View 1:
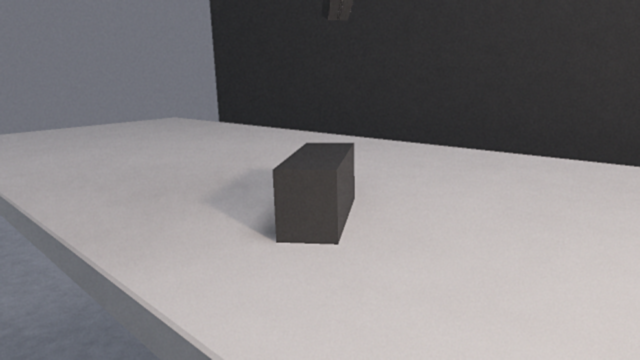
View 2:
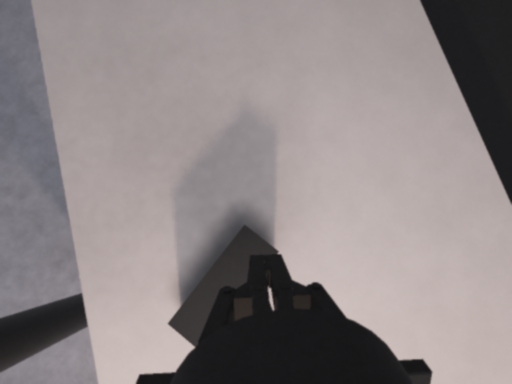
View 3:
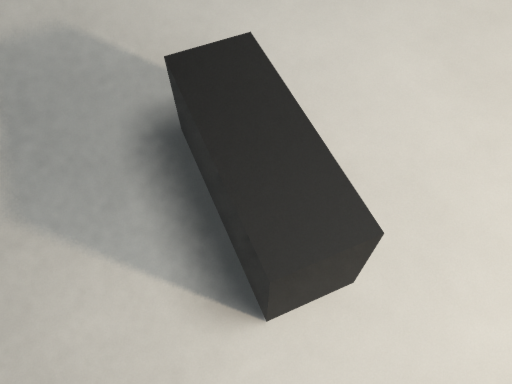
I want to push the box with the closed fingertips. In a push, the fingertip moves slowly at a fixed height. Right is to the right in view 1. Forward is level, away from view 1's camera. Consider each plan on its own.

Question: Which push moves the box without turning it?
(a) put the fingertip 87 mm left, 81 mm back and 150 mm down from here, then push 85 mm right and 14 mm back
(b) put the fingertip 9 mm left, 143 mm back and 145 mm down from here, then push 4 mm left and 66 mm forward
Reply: (b)
